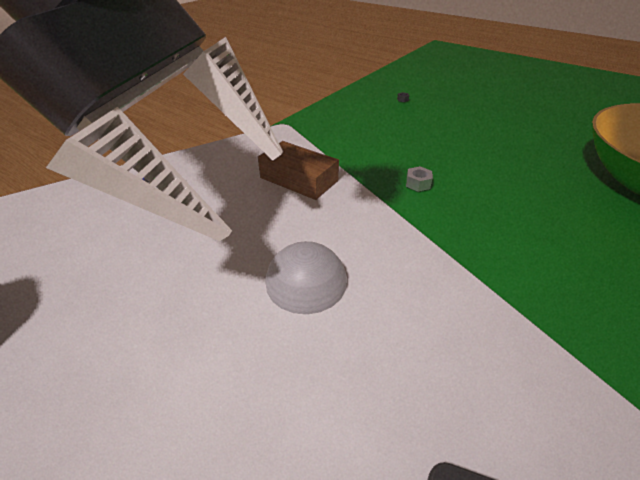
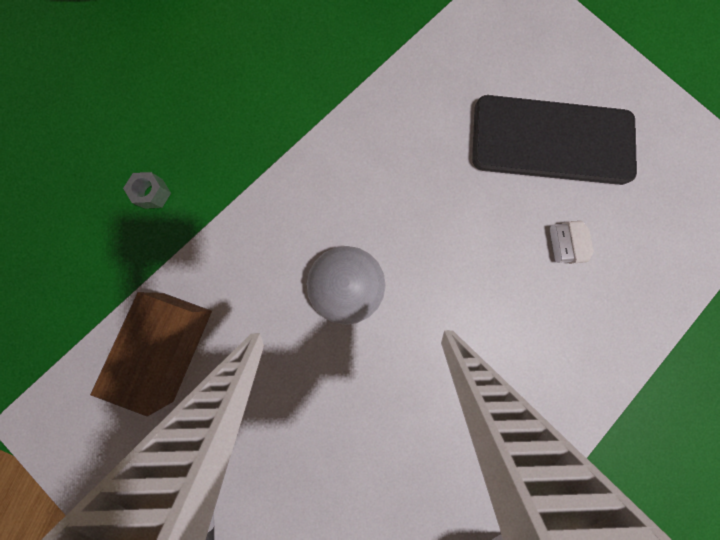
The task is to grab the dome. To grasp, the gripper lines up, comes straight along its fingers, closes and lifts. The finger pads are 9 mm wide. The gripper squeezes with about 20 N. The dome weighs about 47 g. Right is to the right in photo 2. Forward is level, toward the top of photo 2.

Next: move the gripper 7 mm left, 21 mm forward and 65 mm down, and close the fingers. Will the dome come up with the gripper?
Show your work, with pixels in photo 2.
Open fingertips: [282, 298] and [403, 296]
Their height above the table: 24 mm
Way in: clear.
The fingers overlap it by 8 mm from their tips.
They meet a corner or a slope.
That's too steep for friction to hold.
Answer: No
